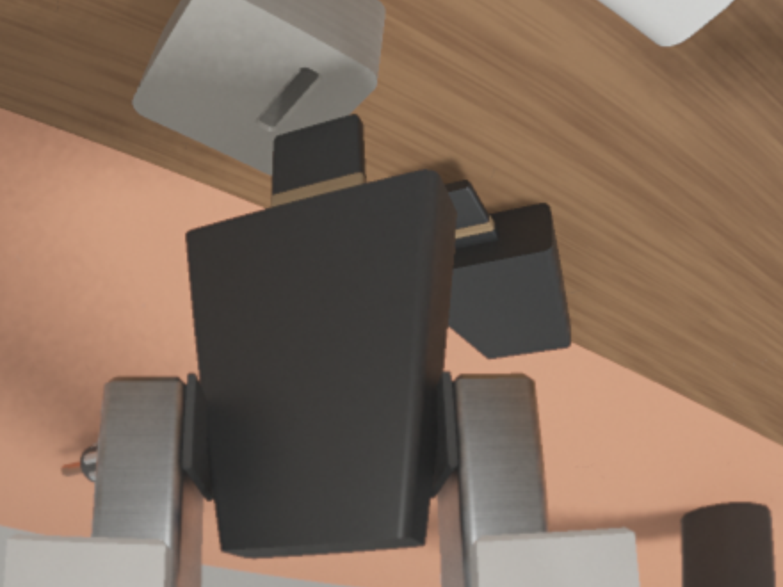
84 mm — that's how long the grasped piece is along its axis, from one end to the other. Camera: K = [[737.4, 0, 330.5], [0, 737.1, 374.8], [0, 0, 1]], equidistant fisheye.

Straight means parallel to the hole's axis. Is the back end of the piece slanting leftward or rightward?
It slants rightward.
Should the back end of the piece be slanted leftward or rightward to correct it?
It should be slanted leftward.
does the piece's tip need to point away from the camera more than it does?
yes
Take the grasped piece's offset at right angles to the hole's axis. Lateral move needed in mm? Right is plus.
-7 mm
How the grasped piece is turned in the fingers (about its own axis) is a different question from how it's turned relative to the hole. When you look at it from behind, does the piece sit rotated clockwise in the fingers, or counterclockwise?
counterclockwise
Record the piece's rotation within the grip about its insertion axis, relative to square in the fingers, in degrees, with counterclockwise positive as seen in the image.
+23°
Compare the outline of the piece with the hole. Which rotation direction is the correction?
Counterclockwise
